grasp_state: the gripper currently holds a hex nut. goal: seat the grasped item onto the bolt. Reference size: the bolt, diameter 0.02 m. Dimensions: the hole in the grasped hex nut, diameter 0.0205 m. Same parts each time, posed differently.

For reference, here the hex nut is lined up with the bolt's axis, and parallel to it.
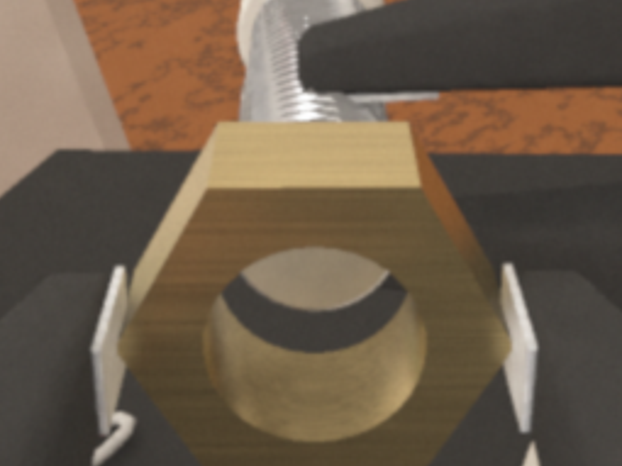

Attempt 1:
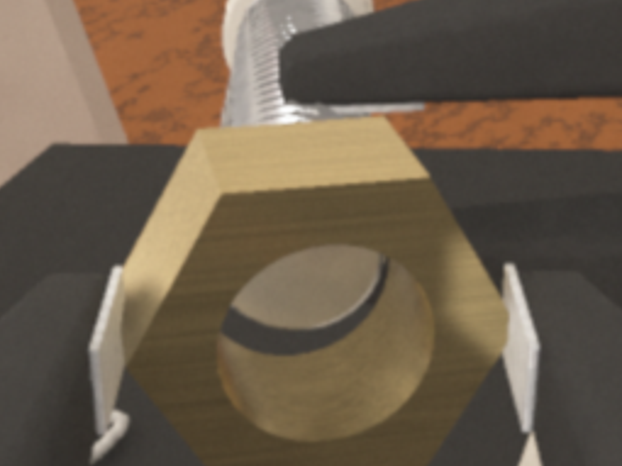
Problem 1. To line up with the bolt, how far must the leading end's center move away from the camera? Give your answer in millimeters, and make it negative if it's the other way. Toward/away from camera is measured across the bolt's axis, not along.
-0.1
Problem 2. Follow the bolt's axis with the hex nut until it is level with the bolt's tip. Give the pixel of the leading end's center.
[294, 253]
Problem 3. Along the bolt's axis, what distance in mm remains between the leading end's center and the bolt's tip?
3.7 mm
